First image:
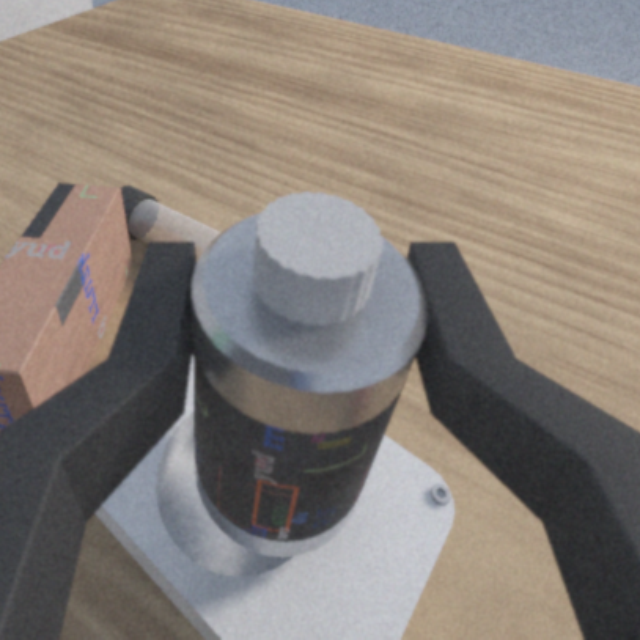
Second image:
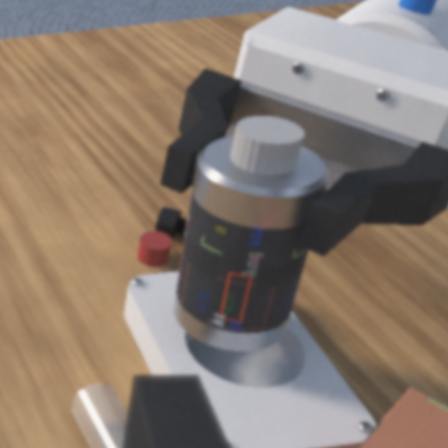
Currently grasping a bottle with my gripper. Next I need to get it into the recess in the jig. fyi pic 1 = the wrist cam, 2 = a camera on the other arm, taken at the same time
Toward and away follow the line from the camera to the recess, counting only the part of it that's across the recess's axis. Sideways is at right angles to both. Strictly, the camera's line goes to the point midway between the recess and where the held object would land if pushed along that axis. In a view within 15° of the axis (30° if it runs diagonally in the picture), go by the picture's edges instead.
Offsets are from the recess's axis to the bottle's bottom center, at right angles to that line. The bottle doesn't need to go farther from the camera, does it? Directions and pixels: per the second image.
No, it doesn't.

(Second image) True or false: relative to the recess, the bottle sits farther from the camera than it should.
True

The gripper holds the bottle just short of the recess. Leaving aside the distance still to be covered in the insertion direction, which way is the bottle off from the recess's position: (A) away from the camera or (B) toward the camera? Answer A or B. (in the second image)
A

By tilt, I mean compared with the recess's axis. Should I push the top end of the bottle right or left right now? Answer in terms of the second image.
Right

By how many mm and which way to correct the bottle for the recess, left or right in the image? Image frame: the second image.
9 mm right

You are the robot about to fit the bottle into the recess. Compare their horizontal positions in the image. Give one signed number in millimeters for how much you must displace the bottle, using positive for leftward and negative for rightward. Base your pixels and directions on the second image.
-9 mm
